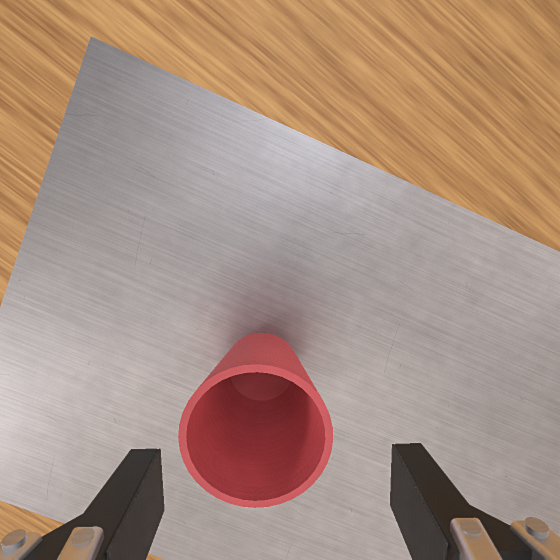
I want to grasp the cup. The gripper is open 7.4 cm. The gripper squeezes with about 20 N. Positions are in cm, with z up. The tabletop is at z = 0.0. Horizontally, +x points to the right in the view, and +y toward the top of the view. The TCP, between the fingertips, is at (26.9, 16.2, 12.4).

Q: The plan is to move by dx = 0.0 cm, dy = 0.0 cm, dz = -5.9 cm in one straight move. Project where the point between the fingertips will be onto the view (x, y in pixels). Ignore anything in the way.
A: (276, 395)

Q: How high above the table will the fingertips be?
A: 6.5 cm

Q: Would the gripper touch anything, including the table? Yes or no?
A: Yes

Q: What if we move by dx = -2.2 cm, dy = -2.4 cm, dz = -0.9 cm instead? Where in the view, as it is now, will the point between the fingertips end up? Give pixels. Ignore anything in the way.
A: (214, 521)

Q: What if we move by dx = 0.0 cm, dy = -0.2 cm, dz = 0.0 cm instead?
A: (277, 483)

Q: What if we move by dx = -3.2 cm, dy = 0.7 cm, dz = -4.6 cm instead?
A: (204, 395)

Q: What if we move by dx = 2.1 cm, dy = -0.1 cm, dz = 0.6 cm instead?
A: (345, 493)

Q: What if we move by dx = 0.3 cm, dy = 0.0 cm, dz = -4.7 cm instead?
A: (283, 407)

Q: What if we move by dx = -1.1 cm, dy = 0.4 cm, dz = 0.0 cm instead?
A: (244, 466)

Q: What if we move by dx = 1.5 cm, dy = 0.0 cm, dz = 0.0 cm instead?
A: (324, 476)
